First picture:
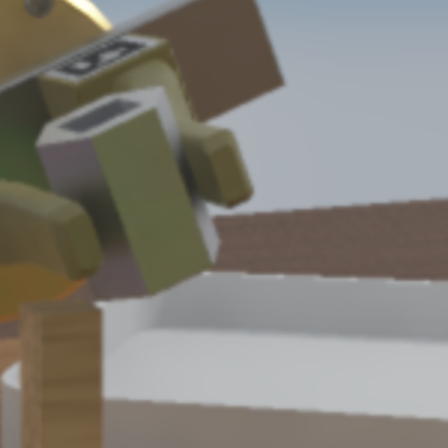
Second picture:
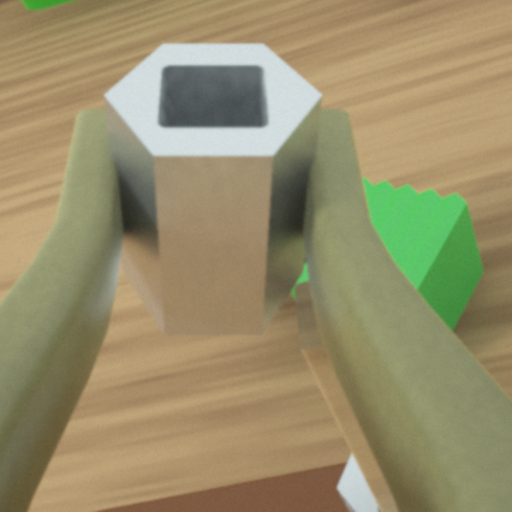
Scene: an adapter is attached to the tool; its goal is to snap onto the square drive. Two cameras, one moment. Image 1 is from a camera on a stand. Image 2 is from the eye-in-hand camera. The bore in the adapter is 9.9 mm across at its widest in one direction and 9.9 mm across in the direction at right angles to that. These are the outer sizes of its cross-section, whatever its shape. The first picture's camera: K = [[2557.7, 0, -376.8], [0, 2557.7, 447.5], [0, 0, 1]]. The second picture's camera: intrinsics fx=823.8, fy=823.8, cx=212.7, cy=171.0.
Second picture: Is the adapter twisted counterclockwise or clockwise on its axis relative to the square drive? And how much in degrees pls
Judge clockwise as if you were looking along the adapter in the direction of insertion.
0°
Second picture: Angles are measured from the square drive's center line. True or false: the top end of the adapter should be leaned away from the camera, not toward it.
True
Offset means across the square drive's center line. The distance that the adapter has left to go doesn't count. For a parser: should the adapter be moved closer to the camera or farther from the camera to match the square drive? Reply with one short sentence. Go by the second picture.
It should be moved closer to the camera.
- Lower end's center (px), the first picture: (157, 273)
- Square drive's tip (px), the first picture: (61, 306)
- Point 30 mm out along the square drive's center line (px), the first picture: (61, 97)
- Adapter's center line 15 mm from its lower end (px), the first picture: (122, 178)
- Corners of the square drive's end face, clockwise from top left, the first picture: (18, 302), (80, 297), (104, 309), (41, 315)
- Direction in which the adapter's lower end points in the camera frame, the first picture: [0.39, 0.88, 0.28]
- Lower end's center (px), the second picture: (213, 274)
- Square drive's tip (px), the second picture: (339, 306)
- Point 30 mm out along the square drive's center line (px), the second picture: (247, 88)
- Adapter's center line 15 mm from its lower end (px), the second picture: (213, 173)
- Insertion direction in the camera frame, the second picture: [0.35, 0.72, 0.60]
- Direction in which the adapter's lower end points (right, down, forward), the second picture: [0.00, 0.75, 0.66]
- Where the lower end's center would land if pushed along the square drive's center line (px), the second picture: (227, 300)
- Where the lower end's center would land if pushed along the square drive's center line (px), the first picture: (157, 305)
